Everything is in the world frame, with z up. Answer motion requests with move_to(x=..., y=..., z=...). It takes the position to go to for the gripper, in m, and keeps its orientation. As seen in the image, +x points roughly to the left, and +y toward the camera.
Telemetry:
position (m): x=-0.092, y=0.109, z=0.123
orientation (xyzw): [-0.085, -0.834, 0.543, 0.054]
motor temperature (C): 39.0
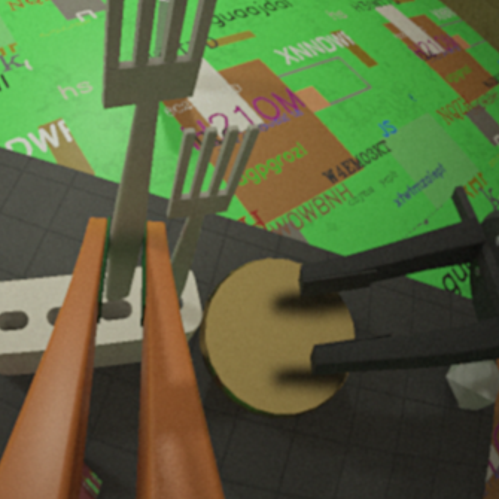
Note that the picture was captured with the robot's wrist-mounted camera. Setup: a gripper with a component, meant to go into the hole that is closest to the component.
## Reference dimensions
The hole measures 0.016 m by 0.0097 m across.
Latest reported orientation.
[-0.085, -0.834, 0.543, 0.054]
